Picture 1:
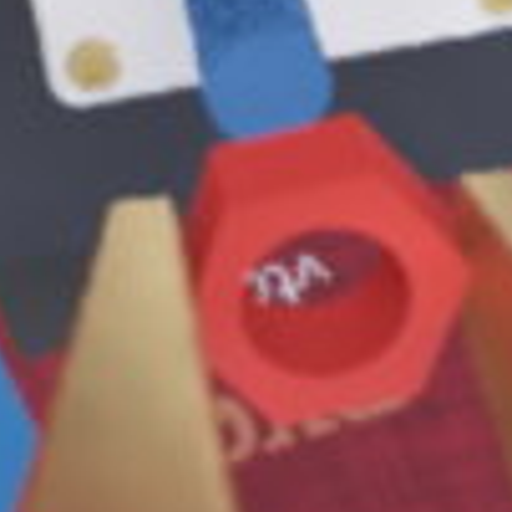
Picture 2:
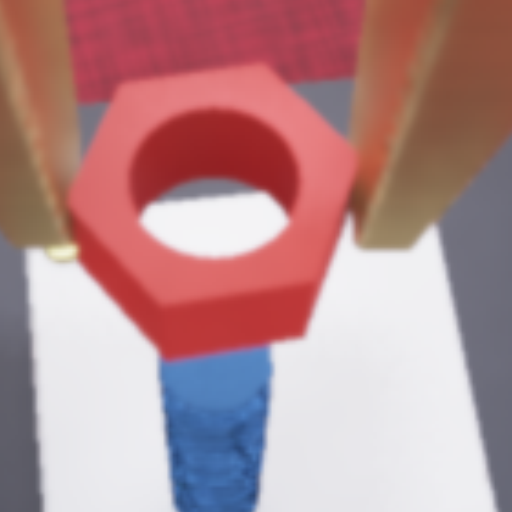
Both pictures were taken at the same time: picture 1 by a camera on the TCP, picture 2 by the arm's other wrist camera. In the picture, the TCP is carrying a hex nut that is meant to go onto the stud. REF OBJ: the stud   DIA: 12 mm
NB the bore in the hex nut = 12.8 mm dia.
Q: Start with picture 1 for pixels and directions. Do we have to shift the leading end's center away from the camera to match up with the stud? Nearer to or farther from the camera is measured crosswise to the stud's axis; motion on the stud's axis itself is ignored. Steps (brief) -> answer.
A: Picture 1: leading end at (306, 237), stud at (268, 90)
Picture 2: leading end at (214, 246), stud at (215, 358)
Let g be the gap along the axis, d the offset away from picture 1's camera, and s the offset to the right in picture 1
s ≈ -0.3 mm
In picture 1 it looks 11.8 mm out along the axis: 0.44 g + 0.9 d = 11.8
In picture 2 it looks 9.1 mm out along the axis: 0.39 g - 0.9 d + 0.21 s = 9.1
Solving: g = 25.3 mm, d = 0.8 mm
Final answer: no
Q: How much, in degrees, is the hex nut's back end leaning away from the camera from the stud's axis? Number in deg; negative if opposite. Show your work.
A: If it were straight, the hex nut would be seen about 31° from end-on
It's seen about 30° from end-on
Its back end leans 31 - 30 = 1° towards the camera, so its leading end points away from the camera
Final answer: -1
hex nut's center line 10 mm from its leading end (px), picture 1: (325, 302)
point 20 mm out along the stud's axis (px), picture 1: (298, 197)
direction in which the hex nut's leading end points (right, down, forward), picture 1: [-0.06, -0.50, 0.87]
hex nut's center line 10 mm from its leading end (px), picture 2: (214, 180)
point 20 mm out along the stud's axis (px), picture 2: (215, 266)
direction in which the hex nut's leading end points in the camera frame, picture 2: [-0.01, 0.41, 0.91]
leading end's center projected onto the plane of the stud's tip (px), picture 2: (214, 365)
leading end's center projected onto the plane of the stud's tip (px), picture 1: (267, 98)
